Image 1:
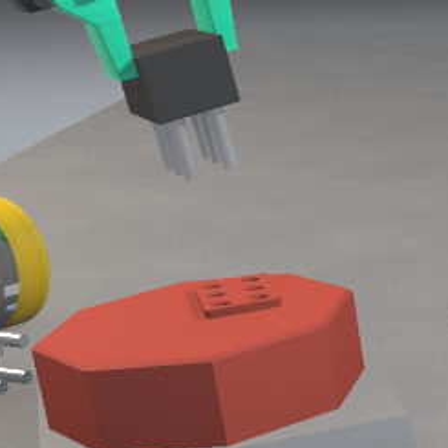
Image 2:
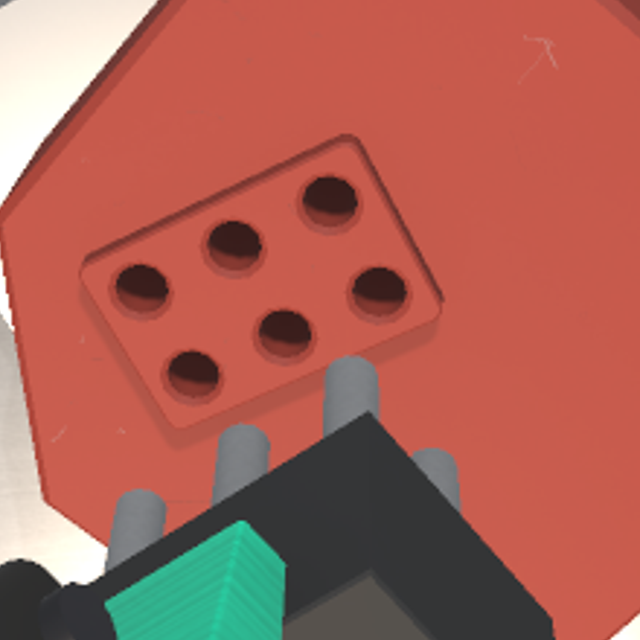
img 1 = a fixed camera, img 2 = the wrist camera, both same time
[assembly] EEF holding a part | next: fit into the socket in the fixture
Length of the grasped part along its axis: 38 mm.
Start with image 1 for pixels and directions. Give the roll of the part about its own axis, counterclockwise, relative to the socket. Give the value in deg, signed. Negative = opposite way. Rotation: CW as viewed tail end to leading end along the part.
9
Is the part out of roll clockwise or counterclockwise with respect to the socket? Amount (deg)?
9 deg counterclockwise
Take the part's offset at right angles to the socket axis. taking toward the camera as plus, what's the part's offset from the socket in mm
+5.5 mm
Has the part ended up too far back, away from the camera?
No
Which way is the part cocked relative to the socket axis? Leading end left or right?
right
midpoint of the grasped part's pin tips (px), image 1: [202, 167]
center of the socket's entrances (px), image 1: [236, 290]
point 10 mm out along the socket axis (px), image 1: [230, 259]
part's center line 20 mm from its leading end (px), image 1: [182, 102]
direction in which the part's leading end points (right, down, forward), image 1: [0.21, 0.90, 0.37]
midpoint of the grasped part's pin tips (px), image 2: [284, 489]
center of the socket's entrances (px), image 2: [259, 293]
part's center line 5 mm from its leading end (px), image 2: [282, 523]
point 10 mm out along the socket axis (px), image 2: [249, 331]
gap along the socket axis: 40.4 mm
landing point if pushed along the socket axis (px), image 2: [317, 304]
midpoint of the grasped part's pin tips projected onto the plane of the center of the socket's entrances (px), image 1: [225, 296]
